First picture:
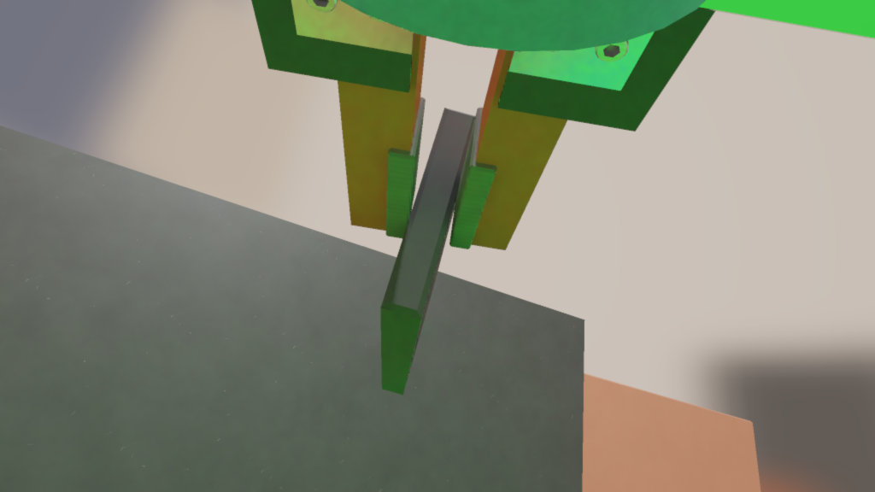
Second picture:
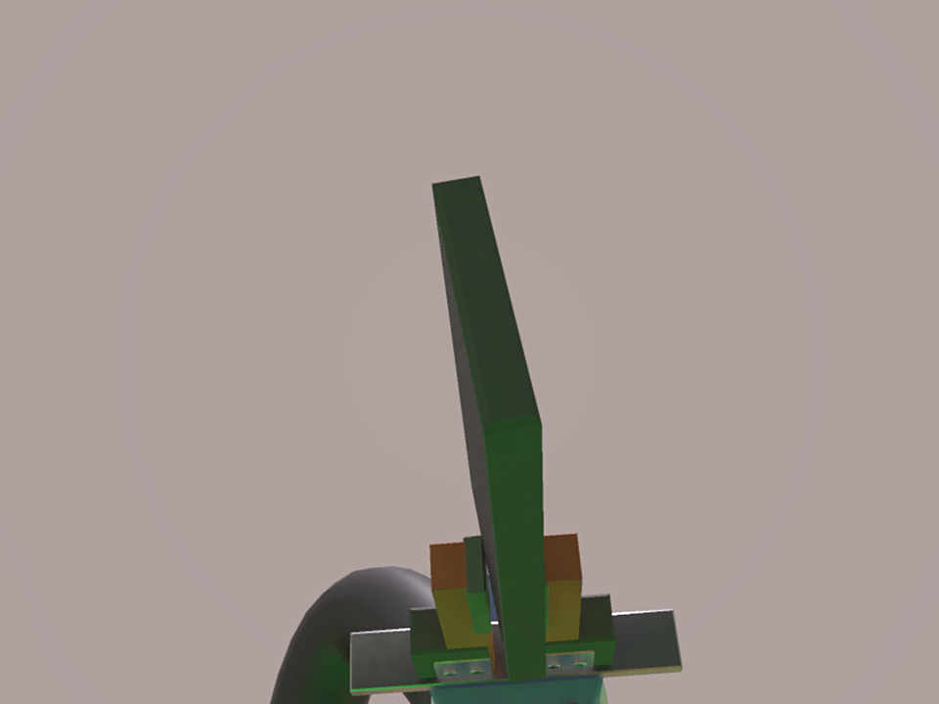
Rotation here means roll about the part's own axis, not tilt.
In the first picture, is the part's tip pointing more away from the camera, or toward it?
away
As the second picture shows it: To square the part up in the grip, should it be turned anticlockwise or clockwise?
clockwise
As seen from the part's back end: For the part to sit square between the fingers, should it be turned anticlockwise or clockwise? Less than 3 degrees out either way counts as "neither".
anticlockwise
